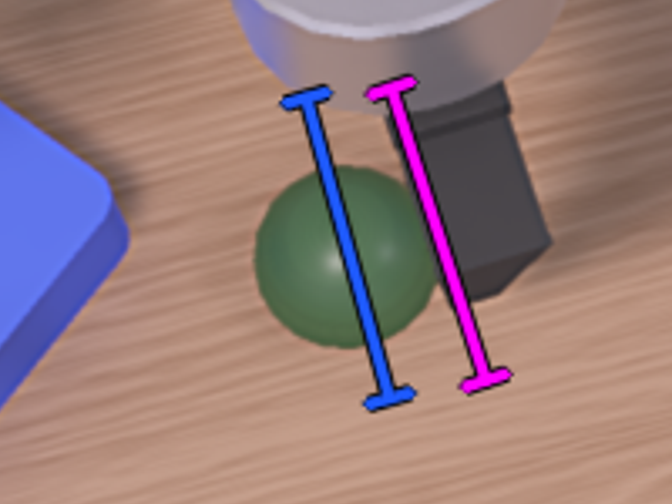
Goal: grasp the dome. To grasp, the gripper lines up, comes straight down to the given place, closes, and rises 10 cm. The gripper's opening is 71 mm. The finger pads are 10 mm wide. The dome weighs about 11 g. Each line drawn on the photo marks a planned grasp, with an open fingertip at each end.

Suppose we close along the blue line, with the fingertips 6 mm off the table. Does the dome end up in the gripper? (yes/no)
yes
